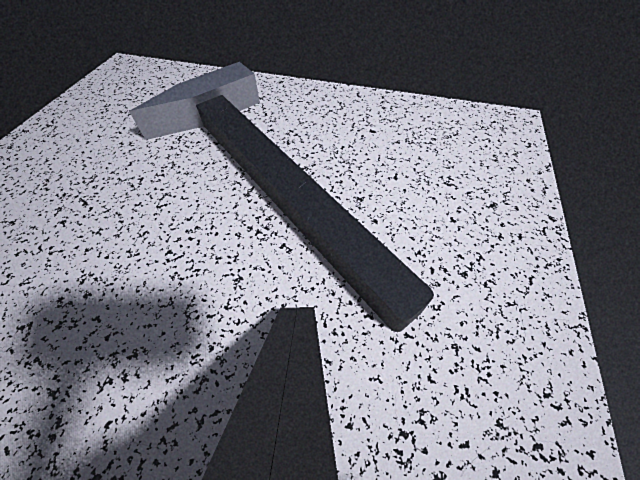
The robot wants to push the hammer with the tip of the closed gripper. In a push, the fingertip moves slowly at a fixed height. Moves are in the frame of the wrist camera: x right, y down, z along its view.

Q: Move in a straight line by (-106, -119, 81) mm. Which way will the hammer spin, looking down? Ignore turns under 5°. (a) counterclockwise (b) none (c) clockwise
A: c

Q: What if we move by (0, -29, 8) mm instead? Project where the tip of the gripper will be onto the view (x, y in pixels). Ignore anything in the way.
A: (299, 246)

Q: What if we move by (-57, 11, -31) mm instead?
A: (123, 367)

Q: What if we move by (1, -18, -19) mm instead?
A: (295, 278)
